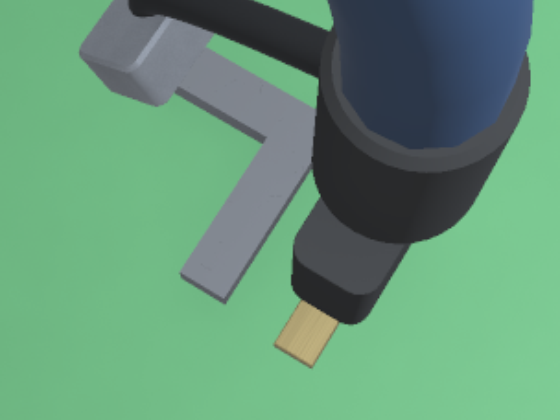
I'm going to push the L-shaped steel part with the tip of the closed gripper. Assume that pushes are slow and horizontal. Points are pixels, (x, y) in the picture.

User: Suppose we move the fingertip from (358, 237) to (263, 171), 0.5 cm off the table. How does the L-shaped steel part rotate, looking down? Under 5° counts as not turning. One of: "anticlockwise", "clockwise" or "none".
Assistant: none
